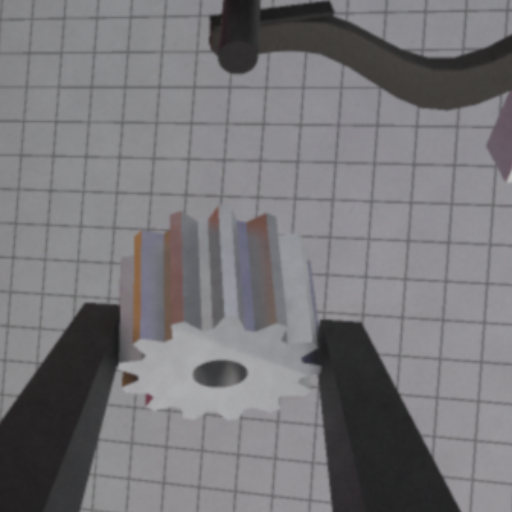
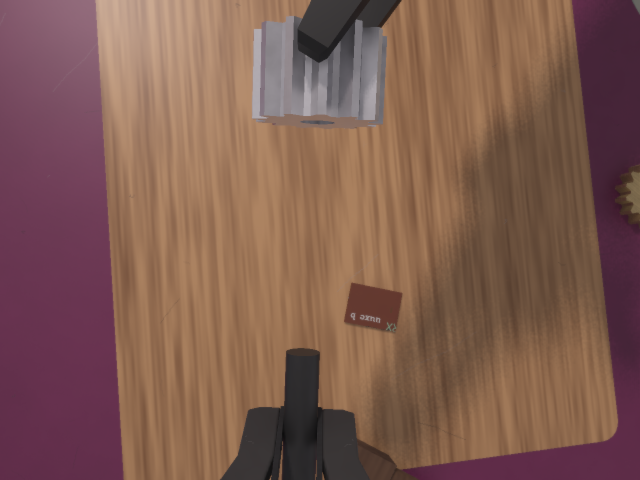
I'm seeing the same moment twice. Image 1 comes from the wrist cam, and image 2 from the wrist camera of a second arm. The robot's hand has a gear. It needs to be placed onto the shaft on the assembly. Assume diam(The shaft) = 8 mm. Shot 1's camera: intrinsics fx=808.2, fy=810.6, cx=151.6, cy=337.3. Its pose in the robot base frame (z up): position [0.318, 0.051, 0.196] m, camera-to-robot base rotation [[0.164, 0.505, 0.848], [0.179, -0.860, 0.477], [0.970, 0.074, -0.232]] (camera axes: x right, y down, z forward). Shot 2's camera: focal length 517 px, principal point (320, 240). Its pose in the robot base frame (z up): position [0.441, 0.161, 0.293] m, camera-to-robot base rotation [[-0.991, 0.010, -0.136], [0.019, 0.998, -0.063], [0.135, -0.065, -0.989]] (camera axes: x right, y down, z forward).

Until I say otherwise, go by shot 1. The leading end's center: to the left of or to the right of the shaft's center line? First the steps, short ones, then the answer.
Leading end at (214, 269), shaft at (237, 58)
Gap along the axis ≈ 54.0 mm
Pushed straight on, it lands at (231, 51)
Its miss has a component of 6.9 px to the left
Scale that way ≈ 5.05 px/mm
Offset = 6.9 / 5.05 = 1.4 mm
So: left

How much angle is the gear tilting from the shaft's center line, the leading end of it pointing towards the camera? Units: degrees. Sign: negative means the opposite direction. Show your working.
If it were straight, the gear would be seen about 53° from end-on
It's seen about 53° from end-on
Its back end leans 53 - 53 = 0°
So: 0

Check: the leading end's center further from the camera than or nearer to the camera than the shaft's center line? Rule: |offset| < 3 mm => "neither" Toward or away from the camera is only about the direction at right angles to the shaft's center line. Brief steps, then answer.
Shot 1: leading end at (214, 269), shaft at (237, 58)
Shot 2: leading end at (317, 122), shaft at (302, 352)
Let g be the gap along the axis, d the offset away from shot 1's camera, and s the offset to the right in shot 1
s ≈ -1.4 mm
In shot 1 it looks 32.4 mm out along the axis: 0.62 g + 0.78 d + 0.01 s = 32.4
In shot 2 it looks 52.9 mm out along the axis: 0.97 g + 0.01 d - 0.23 s = 52.9
Solving: g = 54.2 mm, d = -1.5 mm
So: neither

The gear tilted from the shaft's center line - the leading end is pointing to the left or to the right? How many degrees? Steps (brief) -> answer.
Leading end at (214, 269)
10 mm back along its center line: (217, 320)
If it were straight, that would be at (210, 320)
The difference has a component of 6.5 px to the right
At about 6.43 px/mm, that's 6.5 / 6.43 = 1.0 mm
Its back end leans asin(1.0 / 10) = 6° that way, so its leading end points to the left
So: 6° left

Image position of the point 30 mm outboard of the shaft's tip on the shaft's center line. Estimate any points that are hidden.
(230, 168)

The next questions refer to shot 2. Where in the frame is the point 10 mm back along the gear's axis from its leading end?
(318, 78)

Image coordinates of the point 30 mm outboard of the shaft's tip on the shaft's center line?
(307, 224)

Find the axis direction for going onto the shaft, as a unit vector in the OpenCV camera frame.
[-0.04, 1.00, 0.02]

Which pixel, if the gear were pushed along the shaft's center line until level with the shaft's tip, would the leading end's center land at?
(309, 350)

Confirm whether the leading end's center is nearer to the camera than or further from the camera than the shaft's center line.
further

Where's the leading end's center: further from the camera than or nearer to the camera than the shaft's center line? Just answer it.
further

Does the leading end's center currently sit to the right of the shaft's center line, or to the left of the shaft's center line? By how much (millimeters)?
1.5 mm right

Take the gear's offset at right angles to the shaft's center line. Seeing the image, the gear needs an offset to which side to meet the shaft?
The left

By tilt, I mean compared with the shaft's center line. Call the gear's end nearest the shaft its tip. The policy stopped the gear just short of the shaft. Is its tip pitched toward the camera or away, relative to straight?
Its tip is pitched away from the camera.

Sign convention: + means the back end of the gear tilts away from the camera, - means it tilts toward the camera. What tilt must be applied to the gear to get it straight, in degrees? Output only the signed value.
+6

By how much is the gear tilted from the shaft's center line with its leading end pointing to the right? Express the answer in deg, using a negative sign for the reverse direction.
0
